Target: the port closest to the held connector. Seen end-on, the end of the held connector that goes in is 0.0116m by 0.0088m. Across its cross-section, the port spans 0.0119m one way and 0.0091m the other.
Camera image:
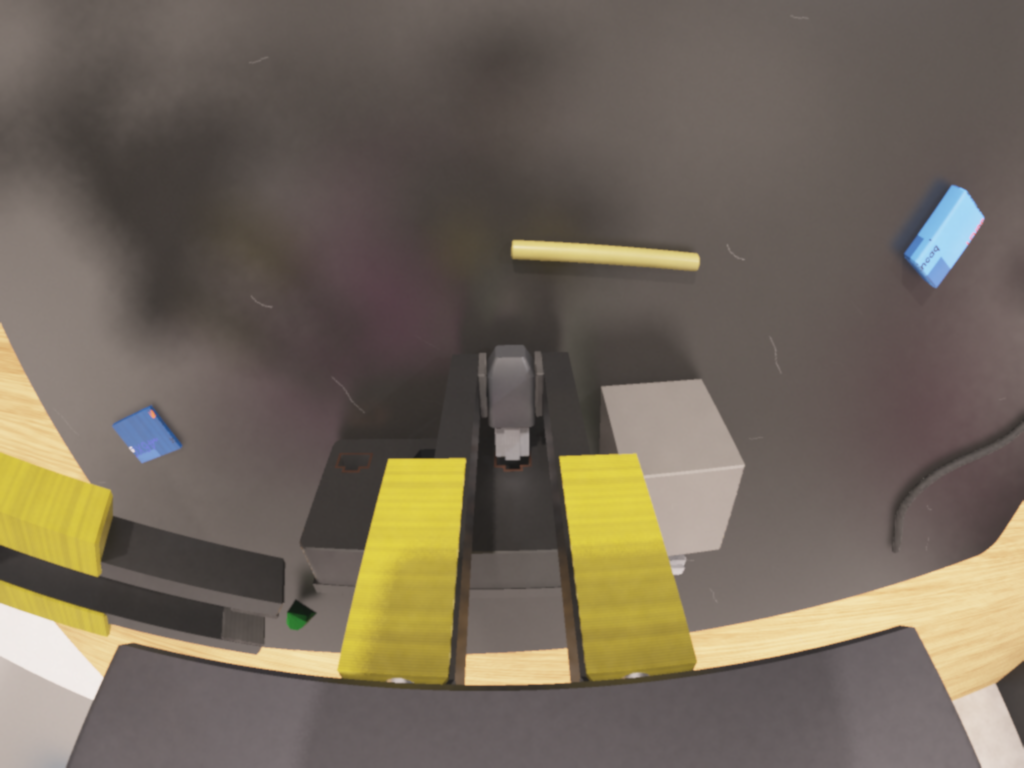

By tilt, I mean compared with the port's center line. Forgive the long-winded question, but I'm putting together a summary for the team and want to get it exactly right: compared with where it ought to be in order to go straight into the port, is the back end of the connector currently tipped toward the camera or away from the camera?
Away
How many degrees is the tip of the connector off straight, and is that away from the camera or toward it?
3°, toward the camera
